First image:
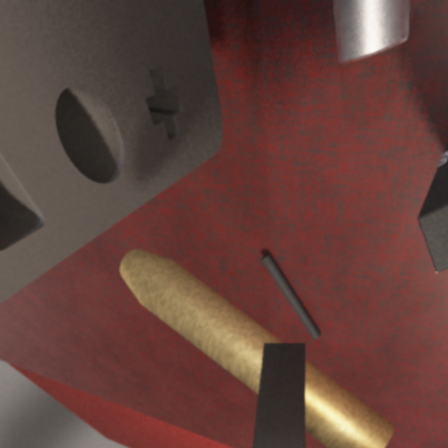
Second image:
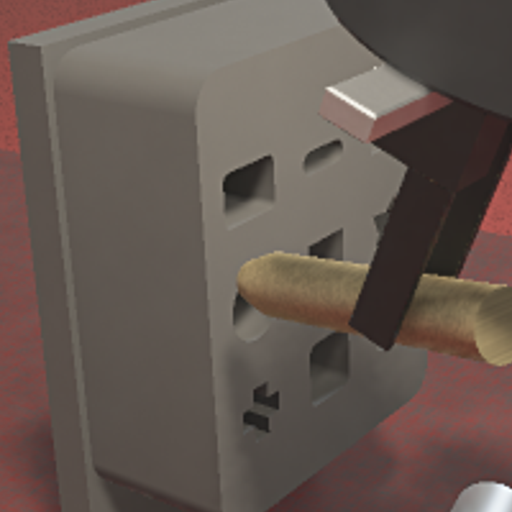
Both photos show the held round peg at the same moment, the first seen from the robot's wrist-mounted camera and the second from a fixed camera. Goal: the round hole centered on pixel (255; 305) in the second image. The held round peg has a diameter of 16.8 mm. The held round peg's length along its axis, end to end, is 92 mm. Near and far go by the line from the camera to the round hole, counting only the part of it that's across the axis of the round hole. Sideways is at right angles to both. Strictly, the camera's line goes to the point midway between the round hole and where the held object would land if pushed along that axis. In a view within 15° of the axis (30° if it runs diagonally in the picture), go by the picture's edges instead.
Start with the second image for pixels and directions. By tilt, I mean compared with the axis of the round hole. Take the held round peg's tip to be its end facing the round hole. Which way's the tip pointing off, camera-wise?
Away from the camera.
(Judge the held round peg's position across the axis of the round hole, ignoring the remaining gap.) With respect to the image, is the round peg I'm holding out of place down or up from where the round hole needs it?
up
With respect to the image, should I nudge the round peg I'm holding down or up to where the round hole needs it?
down
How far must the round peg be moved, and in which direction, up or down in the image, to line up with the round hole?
6.5 mm down
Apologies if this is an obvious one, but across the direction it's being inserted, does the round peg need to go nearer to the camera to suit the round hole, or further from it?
further
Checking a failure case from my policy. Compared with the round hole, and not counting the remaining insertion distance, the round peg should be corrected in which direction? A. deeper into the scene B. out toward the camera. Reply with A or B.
A
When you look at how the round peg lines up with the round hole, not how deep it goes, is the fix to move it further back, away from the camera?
Yes
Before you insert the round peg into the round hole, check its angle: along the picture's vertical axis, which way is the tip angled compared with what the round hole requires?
Down
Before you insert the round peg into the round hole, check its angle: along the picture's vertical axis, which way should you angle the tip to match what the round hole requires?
Up
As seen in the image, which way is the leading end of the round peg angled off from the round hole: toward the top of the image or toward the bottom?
bottom
